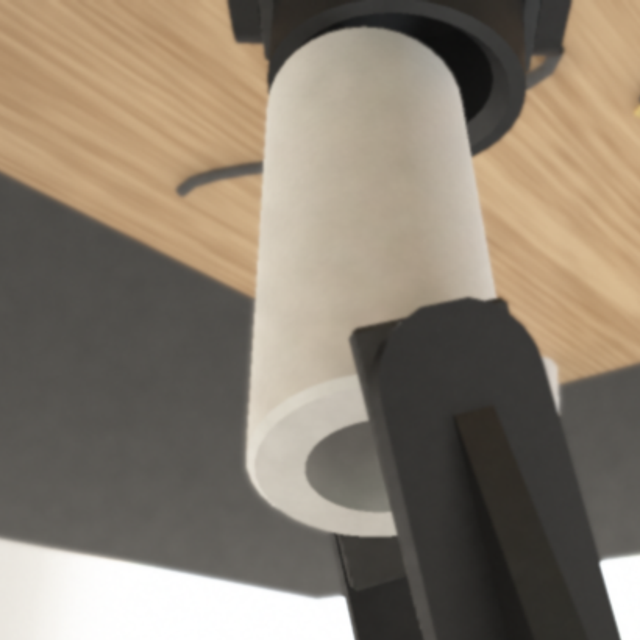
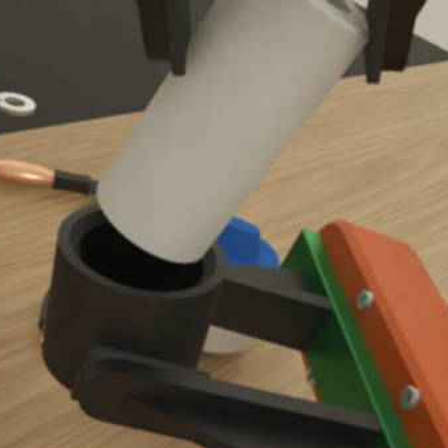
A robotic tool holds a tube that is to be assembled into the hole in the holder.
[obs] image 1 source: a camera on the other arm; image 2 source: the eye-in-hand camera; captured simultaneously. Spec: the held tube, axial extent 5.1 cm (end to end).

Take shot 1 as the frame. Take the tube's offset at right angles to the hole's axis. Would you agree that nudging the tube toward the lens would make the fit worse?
Yes
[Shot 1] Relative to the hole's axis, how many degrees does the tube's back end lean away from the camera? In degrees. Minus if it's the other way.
-19
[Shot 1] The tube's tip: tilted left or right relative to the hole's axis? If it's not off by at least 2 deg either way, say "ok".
Left
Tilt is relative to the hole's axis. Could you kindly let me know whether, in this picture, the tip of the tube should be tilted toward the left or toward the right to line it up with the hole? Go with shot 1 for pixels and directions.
The tip should be tilted toward the right.
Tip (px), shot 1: [365, 119]
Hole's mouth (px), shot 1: [397, 96]
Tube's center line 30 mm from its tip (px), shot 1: [375, 292]
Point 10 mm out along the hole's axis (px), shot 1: [395, 164]
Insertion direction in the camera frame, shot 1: [0.01, -0.93, 0.36]
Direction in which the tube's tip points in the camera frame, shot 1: [-0.08, -0.76, 0.64]
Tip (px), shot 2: [153, 217]
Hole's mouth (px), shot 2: [145, 247]
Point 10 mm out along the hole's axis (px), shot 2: [155, 201]
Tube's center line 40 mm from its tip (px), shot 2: [275, 43]
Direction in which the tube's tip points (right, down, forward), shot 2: [-0.60, 0.65, 0.47]
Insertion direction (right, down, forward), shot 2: [-0.30, 0.77, 0.57]
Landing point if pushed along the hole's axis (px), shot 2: [149, 237]
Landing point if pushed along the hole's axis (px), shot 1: [366, 89]
